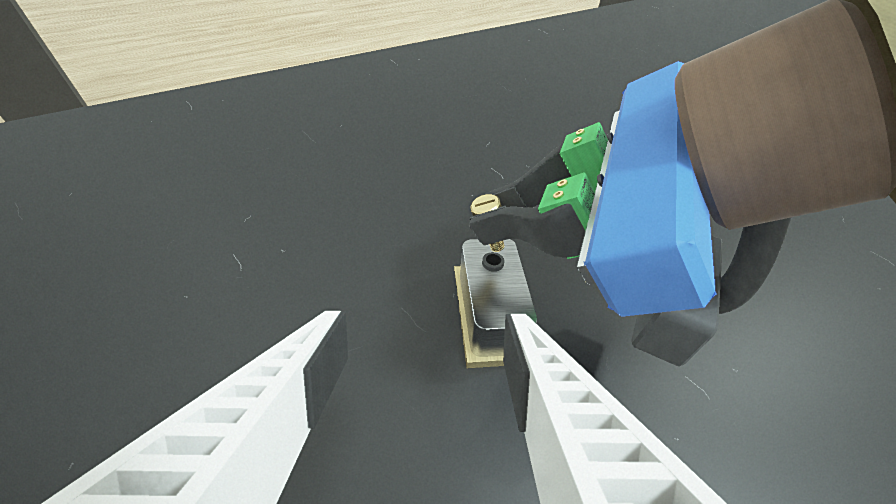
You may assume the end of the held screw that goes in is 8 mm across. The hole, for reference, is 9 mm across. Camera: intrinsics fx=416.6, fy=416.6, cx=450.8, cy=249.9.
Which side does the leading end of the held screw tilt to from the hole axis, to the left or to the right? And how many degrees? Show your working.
Leading end at (497, 247)
30 mm back along its center line: (485, 205)
If it were straight, that would be at (505, 204)
The difference has a component of 19.2 px to the left
At about 2.0 px/mm, that's 19.2 / 2.0 = 9.6 mm
Its tail end leans asin(9.6 / 30) = 19° that way, so its leading end points to the right
Answer: Right, 19°
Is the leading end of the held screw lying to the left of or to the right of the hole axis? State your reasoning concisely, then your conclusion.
Leading end at (497, 247), hole at (493, 259)
Gap along the axis ≈ 11.8 mm
Pushed straight in, it lands at (495, 262)
Its miss has a component of 1.9 px to the right
Scale that way ≈ 1.76 px/mm
Offset = 1.9 / 1.76 = 1.1 mm
Answer: Right
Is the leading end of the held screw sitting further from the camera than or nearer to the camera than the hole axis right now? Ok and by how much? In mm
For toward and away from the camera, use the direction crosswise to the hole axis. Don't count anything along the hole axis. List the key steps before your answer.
Leading end at (497, 247), hole at (493, 259)
Gap along the axis ≈ 11.8 mm
Pushed straight in, it lands at (495, 262)
Its miss has a component of 2.1 px nearer to the camera
Scale that way ≈ 1.26 px/mm
Offset = 2.1 / 1.26 = 1.7 mm
Answer: Nearer, 1.7 mm
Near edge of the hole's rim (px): (492, 265)
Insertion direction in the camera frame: [-0.05, 0.70, 0.71]
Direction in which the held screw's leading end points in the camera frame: [0.28, 0.70, 0.66]
